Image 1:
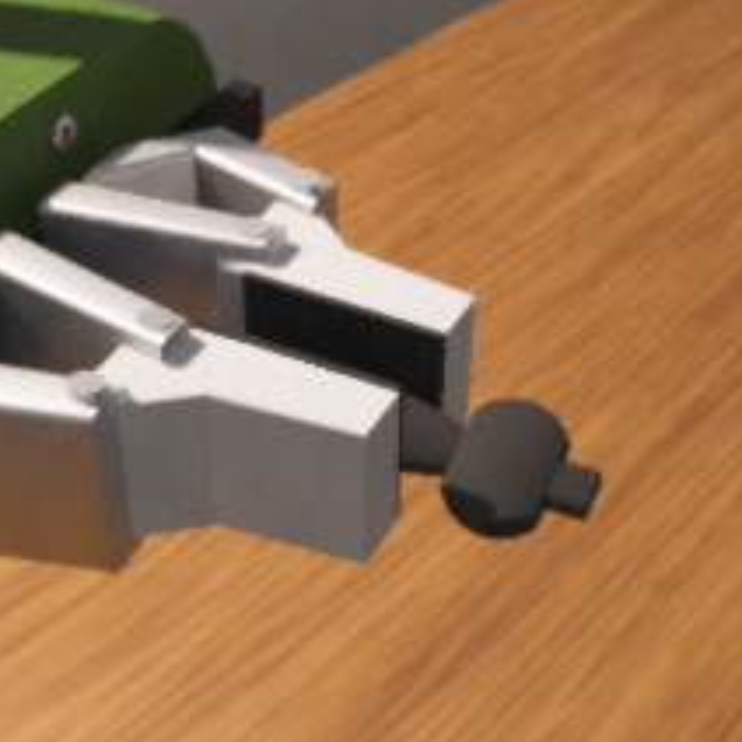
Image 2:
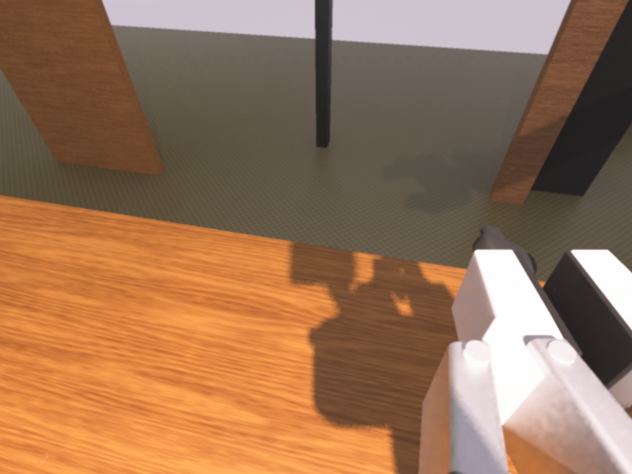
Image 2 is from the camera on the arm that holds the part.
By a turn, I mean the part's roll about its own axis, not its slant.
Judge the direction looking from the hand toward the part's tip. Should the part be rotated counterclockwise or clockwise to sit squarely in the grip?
counterclockwise
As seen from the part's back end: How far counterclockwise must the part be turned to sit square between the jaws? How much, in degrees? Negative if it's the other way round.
25
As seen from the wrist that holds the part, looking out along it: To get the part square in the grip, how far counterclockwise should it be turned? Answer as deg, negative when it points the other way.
25
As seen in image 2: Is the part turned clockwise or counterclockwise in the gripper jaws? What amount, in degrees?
clockwise, 25°
